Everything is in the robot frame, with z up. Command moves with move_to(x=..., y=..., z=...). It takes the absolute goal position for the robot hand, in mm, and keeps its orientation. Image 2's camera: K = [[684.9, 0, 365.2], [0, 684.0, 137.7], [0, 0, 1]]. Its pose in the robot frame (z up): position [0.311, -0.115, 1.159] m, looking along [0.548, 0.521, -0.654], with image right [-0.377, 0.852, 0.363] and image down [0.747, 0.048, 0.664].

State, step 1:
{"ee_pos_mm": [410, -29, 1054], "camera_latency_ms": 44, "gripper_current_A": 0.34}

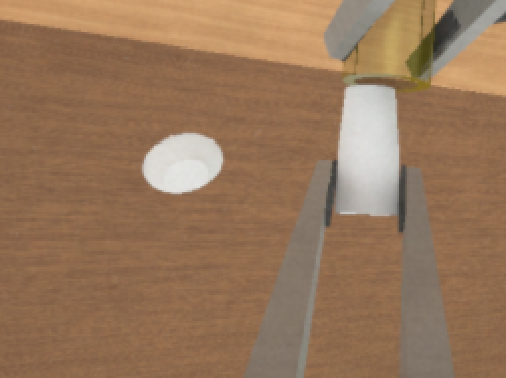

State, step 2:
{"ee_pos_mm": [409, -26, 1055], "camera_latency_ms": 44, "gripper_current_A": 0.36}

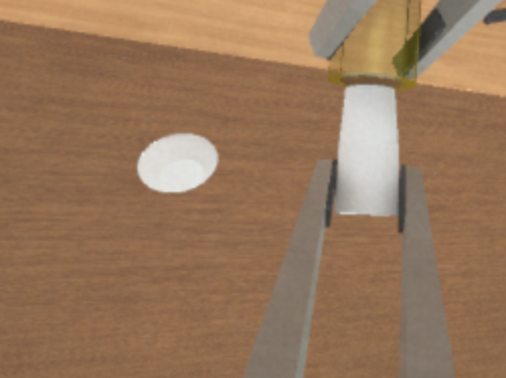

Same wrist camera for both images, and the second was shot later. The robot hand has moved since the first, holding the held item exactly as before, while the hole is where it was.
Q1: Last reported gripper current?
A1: 0.36 A
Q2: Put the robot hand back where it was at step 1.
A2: move_to(x=410, y=-29, z=1054)
